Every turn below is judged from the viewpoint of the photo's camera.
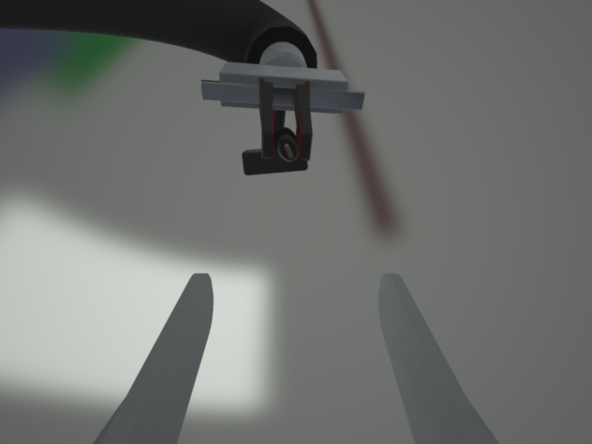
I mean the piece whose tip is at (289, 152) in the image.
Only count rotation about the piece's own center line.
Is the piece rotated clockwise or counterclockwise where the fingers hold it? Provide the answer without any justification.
counterclockwise
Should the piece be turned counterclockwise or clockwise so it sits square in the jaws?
clockwise
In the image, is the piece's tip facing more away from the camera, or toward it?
toward
